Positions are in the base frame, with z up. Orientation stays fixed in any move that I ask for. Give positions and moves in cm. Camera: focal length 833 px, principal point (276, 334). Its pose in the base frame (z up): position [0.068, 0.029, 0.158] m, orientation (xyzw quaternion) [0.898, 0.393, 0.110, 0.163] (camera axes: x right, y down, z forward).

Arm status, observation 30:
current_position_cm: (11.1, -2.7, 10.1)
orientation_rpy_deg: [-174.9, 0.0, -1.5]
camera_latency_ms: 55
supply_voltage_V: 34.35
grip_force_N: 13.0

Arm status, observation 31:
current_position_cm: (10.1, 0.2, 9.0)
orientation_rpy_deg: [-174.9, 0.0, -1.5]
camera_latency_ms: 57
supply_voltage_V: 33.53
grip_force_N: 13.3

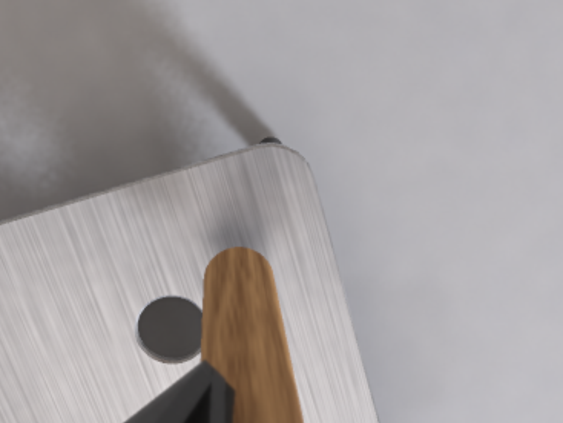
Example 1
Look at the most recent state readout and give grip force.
13.3 N
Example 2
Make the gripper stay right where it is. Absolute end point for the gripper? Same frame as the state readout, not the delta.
(10.1, 0.2, 9.0)
